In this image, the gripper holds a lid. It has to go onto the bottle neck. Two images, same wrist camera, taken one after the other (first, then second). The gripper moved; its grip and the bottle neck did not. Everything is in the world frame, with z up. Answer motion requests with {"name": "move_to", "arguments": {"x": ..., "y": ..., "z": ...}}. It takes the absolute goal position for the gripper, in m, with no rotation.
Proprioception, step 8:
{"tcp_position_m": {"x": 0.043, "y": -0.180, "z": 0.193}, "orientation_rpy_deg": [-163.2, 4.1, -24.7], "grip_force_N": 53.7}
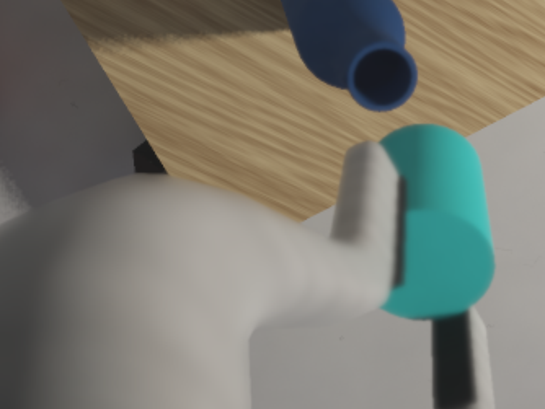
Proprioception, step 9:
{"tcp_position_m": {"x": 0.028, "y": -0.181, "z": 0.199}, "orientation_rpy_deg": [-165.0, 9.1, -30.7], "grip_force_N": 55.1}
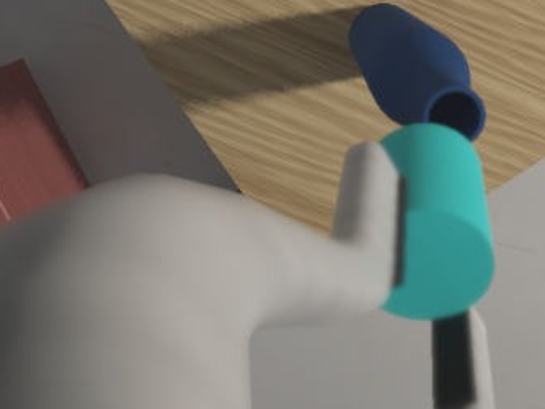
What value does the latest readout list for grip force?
55.1 N
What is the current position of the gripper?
{"x": 0.028, "y": -0.181, "z": 0.199}
